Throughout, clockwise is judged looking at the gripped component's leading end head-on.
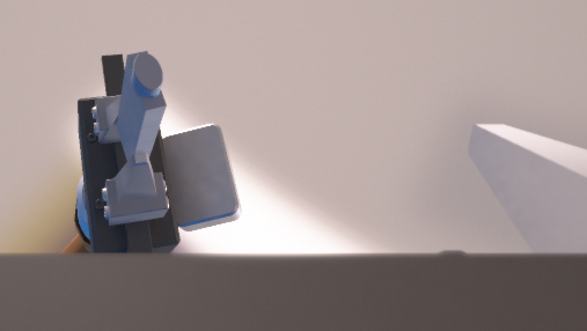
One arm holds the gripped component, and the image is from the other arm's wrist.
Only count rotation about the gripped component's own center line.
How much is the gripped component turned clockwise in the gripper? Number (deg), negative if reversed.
-8
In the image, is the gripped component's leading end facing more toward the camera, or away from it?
toward
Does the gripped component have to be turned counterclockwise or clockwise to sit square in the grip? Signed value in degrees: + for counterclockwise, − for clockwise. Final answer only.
-8
